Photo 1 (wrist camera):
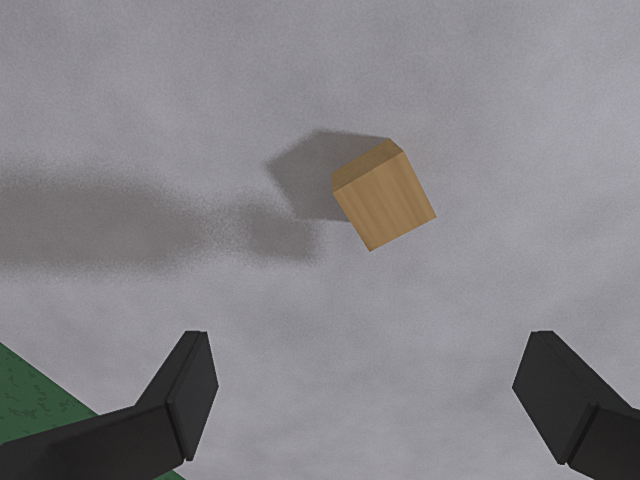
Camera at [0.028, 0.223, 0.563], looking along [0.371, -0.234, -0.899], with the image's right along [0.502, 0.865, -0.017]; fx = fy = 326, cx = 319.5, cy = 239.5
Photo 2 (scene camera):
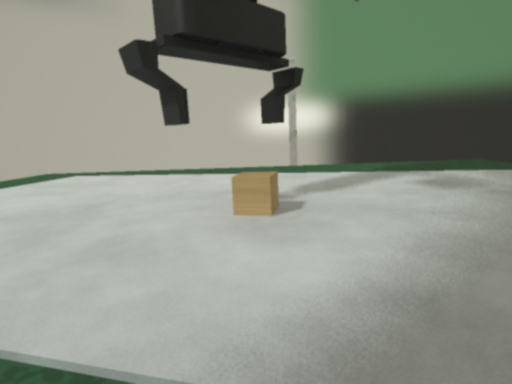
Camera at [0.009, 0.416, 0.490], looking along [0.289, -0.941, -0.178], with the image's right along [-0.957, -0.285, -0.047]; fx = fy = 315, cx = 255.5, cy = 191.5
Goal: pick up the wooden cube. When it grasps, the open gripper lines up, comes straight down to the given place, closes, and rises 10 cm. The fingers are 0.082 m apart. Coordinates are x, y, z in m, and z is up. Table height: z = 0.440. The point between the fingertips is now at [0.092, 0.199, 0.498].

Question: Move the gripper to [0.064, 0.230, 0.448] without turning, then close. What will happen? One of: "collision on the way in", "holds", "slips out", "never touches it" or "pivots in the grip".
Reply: holds

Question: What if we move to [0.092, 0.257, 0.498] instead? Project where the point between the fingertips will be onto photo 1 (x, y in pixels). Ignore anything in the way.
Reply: [592, 268]

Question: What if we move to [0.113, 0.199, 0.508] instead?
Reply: [405, 438]

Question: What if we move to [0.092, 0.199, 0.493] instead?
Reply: [363, 346]

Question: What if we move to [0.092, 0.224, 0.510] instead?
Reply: [474, 358]

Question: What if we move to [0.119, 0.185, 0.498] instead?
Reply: [364, 431]

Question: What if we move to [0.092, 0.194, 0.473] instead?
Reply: [344, 309]

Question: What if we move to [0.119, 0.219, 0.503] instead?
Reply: [480, 412]
